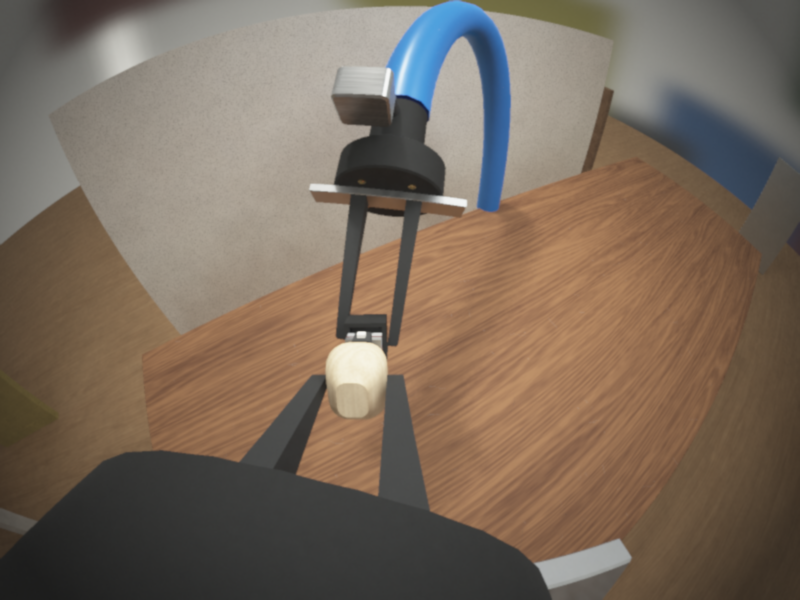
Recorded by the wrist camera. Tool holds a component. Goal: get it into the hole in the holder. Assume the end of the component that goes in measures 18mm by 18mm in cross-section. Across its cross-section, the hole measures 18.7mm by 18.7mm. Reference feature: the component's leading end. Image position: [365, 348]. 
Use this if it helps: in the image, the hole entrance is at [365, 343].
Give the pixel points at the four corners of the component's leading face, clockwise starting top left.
[349, 333], [381, 333], [382, 363], [351, 363]

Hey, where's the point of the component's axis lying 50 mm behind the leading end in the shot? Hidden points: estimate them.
[355, 389]

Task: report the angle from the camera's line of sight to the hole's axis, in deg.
19°

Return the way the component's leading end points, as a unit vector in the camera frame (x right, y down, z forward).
[0.00, -0.19, 0.98]

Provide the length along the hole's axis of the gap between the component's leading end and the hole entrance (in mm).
21.1 mm

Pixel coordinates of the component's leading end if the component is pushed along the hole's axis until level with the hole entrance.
[368, 337]

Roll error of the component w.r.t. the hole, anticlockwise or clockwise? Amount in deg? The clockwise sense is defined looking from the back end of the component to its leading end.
0°

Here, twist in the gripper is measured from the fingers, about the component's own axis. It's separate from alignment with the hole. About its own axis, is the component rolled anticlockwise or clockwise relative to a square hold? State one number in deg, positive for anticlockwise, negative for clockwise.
0

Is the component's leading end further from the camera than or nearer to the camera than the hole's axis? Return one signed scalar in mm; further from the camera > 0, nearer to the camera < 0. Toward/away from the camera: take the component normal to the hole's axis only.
-4.4

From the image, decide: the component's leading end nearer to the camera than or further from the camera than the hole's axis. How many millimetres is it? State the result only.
nearer, 4.4 mm
